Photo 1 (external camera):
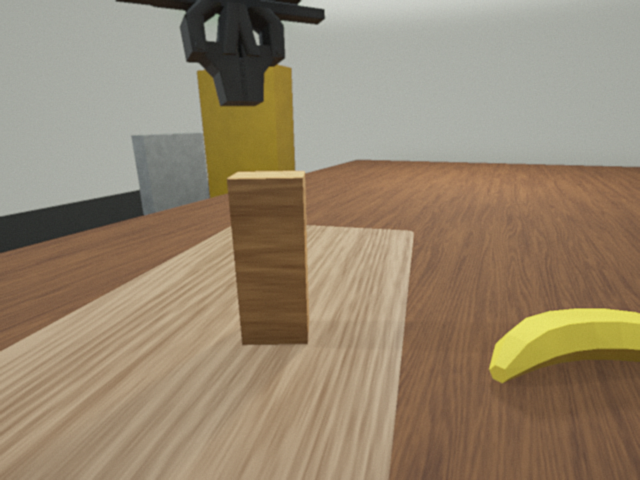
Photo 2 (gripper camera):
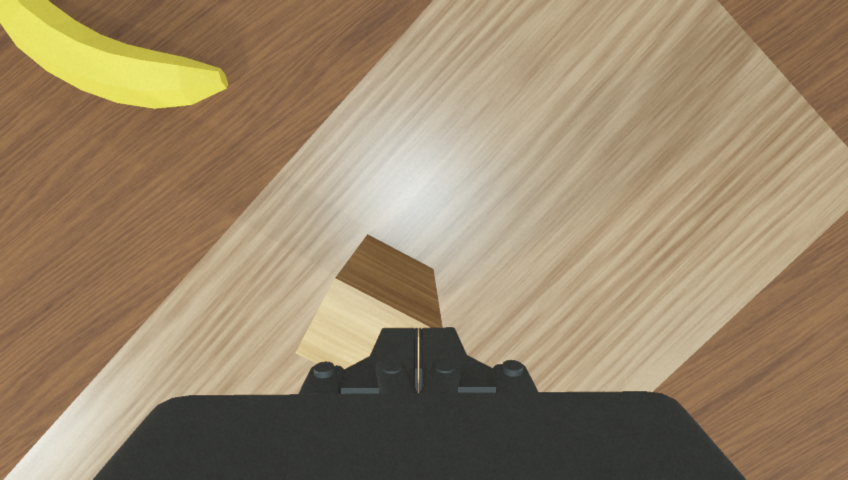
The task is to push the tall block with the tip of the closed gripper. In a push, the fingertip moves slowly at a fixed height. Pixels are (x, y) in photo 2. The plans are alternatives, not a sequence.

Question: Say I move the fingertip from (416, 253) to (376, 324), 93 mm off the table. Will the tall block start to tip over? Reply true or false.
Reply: true

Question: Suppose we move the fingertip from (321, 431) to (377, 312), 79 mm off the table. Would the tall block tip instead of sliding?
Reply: Yes.
